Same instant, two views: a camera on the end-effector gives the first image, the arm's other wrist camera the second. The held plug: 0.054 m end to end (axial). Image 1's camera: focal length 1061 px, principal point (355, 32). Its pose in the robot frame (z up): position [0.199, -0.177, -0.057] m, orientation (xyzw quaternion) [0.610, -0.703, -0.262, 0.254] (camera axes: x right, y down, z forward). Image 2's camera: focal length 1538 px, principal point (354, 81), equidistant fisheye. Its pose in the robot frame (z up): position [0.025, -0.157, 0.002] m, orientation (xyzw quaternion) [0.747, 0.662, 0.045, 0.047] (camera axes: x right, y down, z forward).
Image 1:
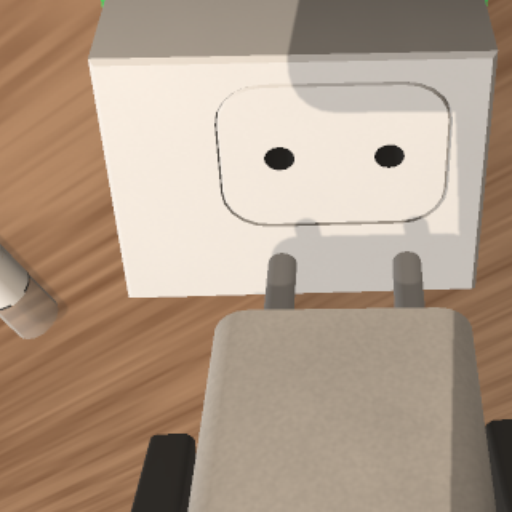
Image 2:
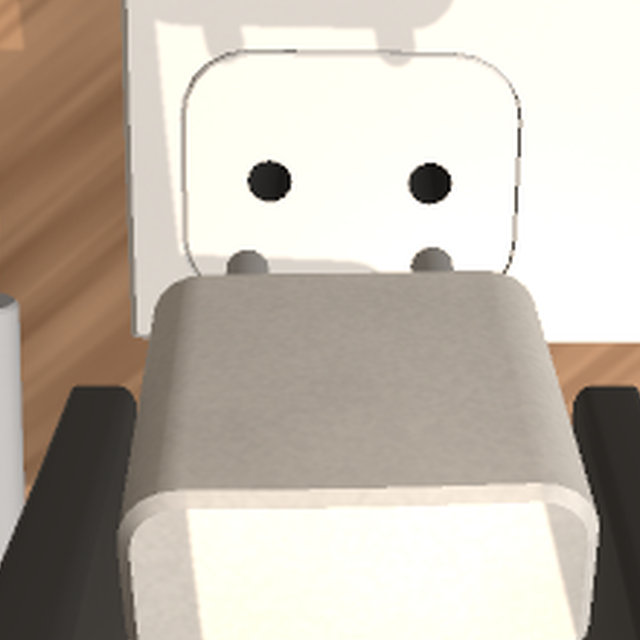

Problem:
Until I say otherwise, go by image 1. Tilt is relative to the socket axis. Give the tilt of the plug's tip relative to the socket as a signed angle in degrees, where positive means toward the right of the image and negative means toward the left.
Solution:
+2°
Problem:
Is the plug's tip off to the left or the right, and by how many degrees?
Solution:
The right, 2°
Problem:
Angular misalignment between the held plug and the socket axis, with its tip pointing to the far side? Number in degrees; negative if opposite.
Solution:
4
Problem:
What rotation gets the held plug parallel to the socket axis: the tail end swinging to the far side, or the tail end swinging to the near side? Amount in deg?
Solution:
Far side, 4 degrees
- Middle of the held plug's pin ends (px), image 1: (344, 260)
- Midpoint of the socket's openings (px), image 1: (334, 157)
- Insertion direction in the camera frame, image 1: [-0.04, -0.56, 0.82]
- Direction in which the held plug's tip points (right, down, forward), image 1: [0.00, -0.50, 0.87]
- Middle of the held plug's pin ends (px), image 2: (339, 265)
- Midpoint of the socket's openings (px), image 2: (349, 182)
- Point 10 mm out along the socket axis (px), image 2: (349, 212)
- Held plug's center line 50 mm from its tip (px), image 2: (358, 565)
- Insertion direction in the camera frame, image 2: [0.00, -0.27, 0.96]
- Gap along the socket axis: 0.0244 m
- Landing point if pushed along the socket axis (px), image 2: (341, 185)
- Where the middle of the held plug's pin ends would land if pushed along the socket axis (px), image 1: (340, 155)
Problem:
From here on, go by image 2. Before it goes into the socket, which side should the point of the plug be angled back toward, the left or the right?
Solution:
It should be angled back toward the right.
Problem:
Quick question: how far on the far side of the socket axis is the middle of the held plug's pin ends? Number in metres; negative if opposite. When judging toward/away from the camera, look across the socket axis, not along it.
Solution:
0.0004
